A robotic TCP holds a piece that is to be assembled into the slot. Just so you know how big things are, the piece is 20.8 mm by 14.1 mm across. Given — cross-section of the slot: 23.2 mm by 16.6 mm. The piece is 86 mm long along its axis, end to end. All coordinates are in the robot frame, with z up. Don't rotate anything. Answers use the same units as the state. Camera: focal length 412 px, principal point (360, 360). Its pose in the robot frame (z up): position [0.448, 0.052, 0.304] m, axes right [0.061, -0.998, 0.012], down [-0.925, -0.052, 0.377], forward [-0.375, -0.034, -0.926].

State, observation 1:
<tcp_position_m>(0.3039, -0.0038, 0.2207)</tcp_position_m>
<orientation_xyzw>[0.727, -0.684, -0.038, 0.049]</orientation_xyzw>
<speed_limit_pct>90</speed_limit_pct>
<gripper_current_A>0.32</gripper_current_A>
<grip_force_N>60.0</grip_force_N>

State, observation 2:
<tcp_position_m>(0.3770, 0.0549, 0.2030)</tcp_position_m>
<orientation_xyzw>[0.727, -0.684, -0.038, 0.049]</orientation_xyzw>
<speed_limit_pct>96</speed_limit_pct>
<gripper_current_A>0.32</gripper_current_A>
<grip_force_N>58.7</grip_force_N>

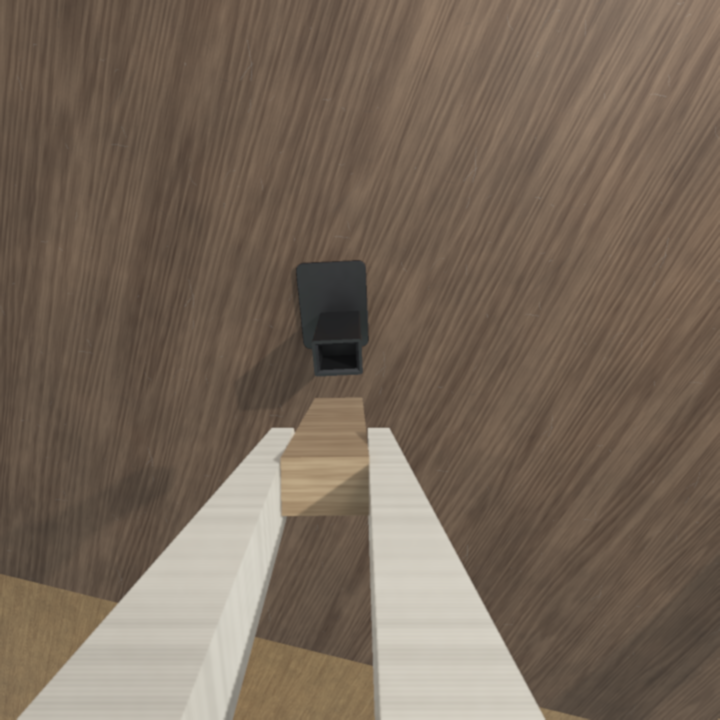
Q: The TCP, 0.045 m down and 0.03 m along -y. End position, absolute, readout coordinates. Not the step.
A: (0.3770, 0.0249, 0.1580)
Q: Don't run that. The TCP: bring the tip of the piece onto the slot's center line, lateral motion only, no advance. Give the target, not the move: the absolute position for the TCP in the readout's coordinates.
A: (0.3735, 0.0581, 0.2030)
